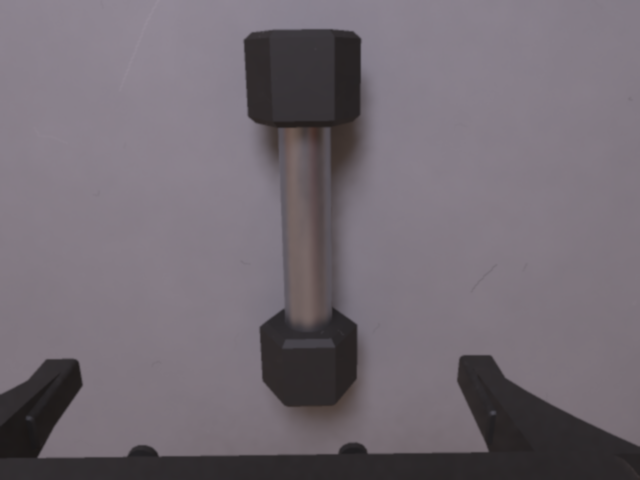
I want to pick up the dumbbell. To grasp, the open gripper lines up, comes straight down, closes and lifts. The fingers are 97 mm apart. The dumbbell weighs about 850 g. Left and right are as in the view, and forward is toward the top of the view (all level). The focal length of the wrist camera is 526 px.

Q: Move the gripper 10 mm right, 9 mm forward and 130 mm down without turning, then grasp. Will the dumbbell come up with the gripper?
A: Yes

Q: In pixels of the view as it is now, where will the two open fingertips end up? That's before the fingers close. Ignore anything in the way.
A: (209, 206) and (408, 206)

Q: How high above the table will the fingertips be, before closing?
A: 17 mm

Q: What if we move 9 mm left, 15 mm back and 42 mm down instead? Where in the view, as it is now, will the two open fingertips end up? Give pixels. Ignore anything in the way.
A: (111, 342) and (395, 340)

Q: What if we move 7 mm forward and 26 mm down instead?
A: (113, 304) and (436, 301)

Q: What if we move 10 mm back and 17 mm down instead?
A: (110, 370) and (439, 367)

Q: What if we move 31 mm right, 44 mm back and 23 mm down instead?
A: (224, 447) and (519, 443)

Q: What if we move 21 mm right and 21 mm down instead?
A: (182, 331) and (507, 328)

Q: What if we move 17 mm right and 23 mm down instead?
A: (170, 328) and (492, 326)

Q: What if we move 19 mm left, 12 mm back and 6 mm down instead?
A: (25, 398) and (378, 394)
